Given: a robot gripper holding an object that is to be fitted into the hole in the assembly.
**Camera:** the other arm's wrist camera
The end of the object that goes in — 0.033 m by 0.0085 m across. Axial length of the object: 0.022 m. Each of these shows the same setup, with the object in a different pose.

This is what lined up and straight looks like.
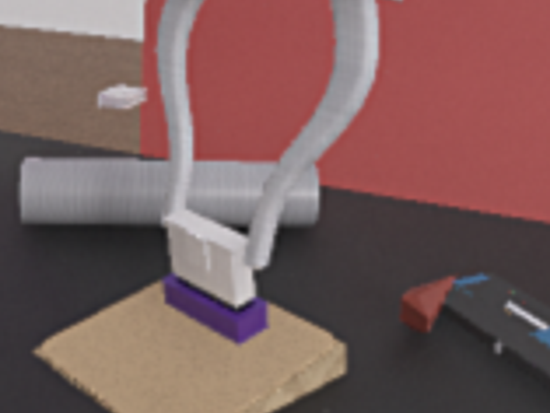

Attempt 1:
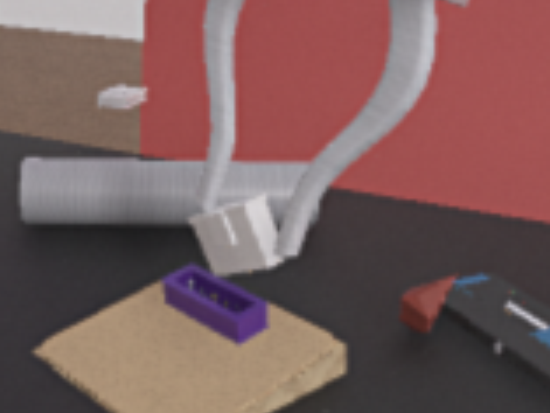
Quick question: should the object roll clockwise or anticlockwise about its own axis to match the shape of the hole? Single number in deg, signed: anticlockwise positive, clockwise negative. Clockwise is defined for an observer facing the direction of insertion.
2
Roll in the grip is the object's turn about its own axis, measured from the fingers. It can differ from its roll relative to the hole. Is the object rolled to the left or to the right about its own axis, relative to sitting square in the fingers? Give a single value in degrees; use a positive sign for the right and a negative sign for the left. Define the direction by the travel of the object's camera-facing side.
0
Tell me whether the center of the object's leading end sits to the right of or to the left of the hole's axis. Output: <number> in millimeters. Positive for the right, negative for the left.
13.1
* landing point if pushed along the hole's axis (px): [251, 294]
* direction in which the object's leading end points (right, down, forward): [0.37, 0.93, 0.06]
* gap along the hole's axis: 10.9 mm

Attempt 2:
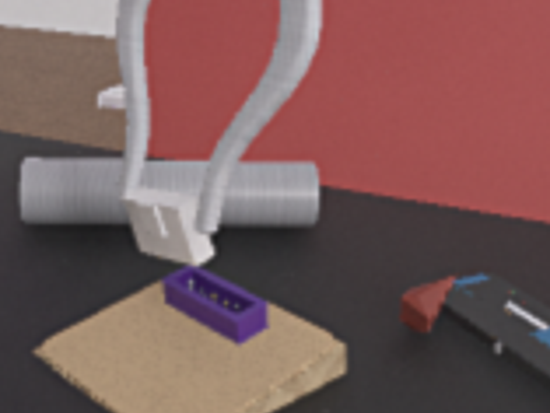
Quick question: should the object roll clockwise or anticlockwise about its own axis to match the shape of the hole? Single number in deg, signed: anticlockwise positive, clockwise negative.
0
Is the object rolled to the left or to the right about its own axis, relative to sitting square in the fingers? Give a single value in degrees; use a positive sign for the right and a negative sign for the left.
1
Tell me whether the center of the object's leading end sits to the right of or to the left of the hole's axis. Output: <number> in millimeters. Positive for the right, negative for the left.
-11.3
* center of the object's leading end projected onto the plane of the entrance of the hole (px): [179, 278]
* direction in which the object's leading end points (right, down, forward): [0.24, 0.91, 0.33]
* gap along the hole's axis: 10.4 mm

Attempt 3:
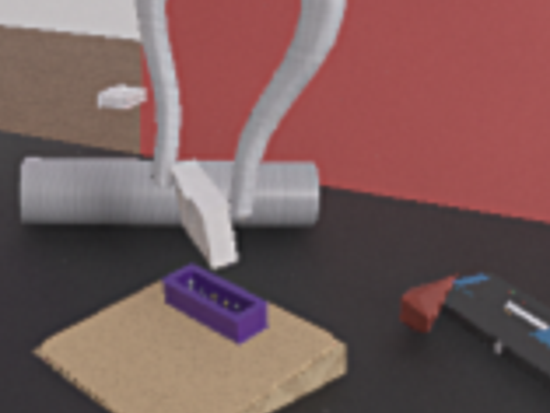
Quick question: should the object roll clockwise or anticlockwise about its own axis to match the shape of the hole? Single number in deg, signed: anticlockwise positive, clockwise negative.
23
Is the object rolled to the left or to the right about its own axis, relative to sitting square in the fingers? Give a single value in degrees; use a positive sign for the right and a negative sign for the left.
-23
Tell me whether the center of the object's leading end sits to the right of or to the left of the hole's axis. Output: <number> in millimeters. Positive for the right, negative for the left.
0.1
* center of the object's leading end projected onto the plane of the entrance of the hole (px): [213, 291]
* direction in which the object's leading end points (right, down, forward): [0.11, 0.88, 0.47]
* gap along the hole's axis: 20.0 mm
